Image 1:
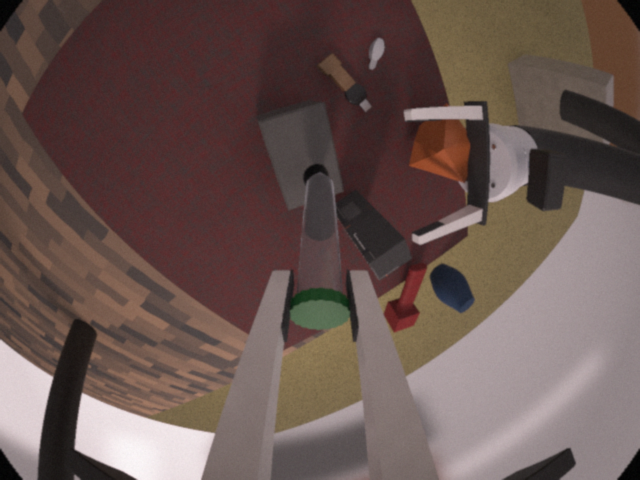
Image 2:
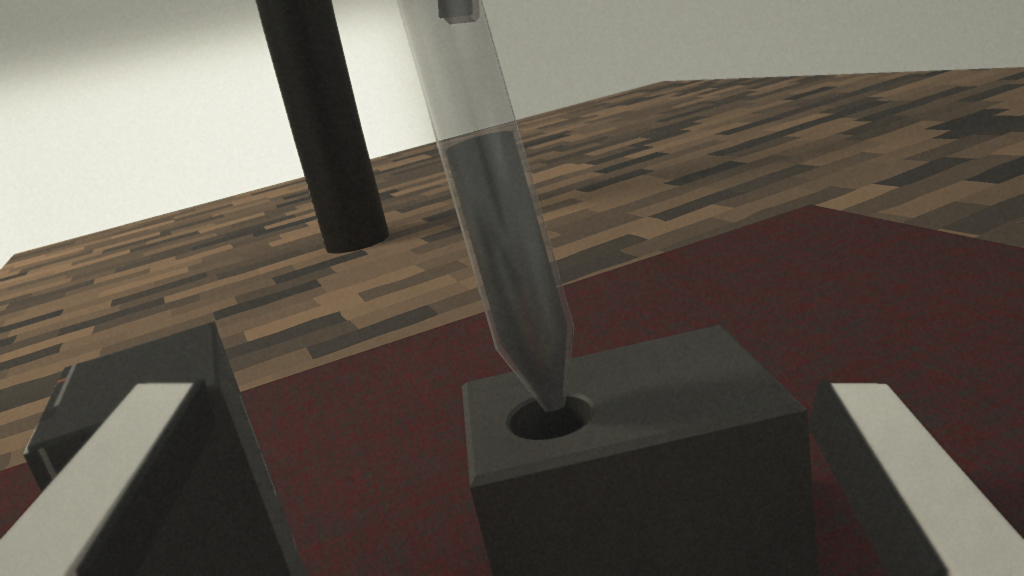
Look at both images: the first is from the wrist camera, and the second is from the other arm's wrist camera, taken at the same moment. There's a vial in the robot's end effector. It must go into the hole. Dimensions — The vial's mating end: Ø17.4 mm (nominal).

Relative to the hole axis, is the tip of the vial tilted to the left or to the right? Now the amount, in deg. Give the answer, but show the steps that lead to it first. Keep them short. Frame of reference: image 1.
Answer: Tip at [319, 175]
50 mm back along its center line: [319, 219]
If it were straight, that would be at [346, 207]
The difference has a component of 25.5 px to the left
At about 1.86 px/mm, that's 25.5 / 1.86 = 13.7 mm
Its tail end leans asin(13.7 / 50) = 16° that way, so its tip points to the right
Answer: Right, 16 degrees
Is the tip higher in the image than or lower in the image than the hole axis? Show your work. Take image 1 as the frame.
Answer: Tip at [319, 175], hole at [316, 176]
Gap along the axis ≈ 2.5 mm
Pushed straight in, it lands at [318, 174]
Its miss has a component of 2.2 px toward the top of the picture
Scale that way ≈ 1.33 px/mm
Offset = 2.2 / 1.33 = 1.7 mm
Answer: Higher
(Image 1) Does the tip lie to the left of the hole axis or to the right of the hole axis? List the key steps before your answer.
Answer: Tip at [319, 175], hole at [316, 176]
Gap along the axis ≈ 2.5 mm
Pushed straight in, it lands at [318, 174]
Its miss has a component of 2.6 px to the right
Scale that way ≈ 1.39 px/mm
Offset = 2.6 / 1.39 = 1.9 mm
Answer: Right
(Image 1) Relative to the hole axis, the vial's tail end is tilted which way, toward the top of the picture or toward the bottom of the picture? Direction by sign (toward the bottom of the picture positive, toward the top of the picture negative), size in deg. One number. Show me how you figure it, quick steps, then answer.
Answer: Tip at [319, 175]
50 mm back along its center line: [319, 219]
If it were straight, that would be at [346, 207]
The difference has a component of 10.7 px toward the bottom of the picture
At about 1.71 px/mm, that's 10.7 / 1.71 = 6.3 mm
Its tail end leans asin(6.3 / 50) = 7° that way, so its tip points toward the top of the picture
Answer: +7
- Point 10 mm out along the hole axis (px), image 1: [320, 181]
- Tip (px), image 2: [554, 408]
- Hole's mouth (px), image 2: [550, 414]
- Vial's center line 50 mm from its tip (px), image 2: [490, 181]
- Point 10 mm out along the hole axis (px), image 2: [541, 373]
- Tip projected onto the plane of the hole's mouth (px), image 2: [556, 418]
